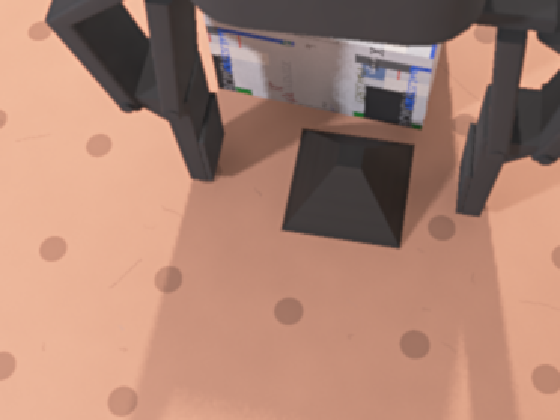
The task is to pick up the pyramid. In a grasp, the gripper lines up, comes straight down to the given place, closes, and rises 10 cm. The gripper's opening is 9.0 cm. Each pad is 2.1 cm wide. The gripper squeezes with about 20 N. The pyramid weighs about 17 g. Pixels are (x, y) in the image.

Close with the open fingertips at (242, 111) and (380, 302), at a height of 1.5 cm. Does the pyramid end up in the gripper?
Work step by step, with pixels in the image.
Way in: clear.
The fingers overlap it by 0.5 cm from their tips.
They meet a corner or a slope.
That's too steep for friction to hold.
Answer: No
